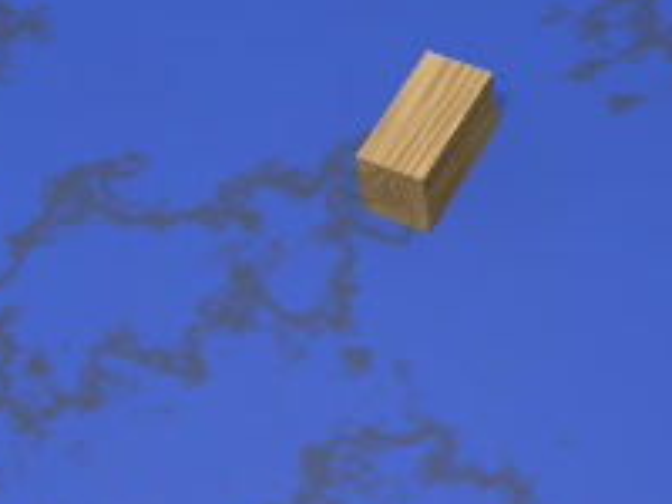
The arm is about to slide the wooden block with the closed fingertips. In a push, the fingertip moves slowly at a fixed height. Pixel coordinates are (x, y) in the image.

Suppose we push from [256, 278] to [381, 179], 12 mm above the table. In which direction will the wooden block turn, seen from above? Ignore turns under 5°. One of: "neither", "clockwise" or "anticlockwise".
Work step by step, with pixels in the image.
In the image, it goes mostly right.
The center of mass is at [428, 141].
The push's line passes through the center of mass.
Pushing right, through the center of mass, slides it with almost no turn.
Answer: neither
